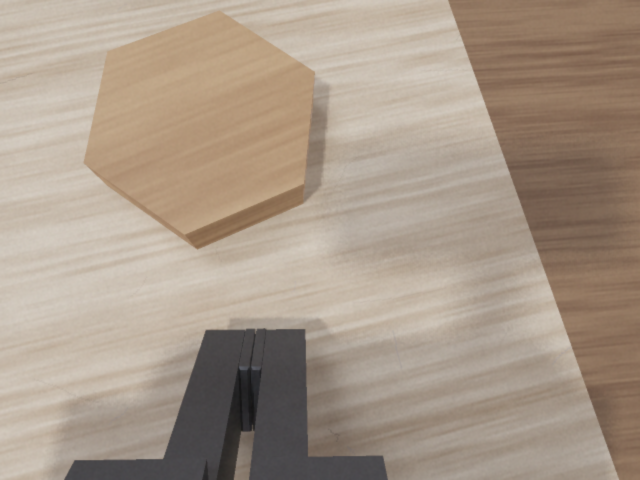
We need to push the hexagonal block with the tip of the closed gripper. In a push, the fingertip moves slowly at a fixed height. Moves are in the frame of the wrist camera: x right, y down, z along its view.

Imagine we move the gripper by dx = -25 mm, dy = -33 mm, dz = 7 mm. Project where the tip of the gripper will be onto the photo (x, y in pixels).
(163, 221)

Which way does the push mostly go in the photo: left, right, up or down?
up

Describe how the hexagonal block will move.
It slides, and turns clockwise by about 15° (seen from above).

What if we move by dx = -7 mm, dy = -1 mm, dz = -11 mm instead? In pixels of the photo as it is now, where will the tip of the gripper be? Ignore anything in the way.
(216, 364)

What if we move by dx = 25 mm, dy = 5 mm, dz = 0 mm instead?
(360, 376)
